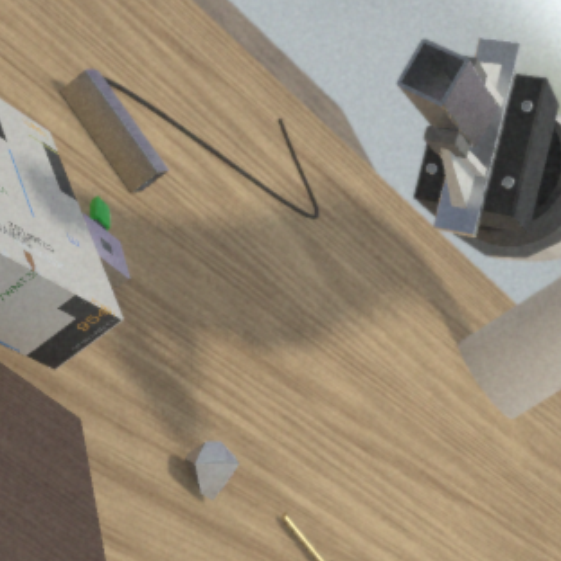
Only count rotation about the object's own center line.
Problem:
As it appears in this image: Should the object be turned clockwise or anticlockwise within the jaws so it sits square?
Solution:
Anticlockwise
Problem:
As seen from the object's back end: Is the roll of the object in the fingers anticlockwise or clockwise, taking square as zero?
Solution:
Anticlockwise
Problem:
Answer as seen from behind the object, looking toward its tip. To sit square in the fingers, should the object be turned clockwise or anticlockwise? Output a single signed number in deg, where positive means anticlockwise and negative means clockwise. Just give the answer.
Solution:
-17
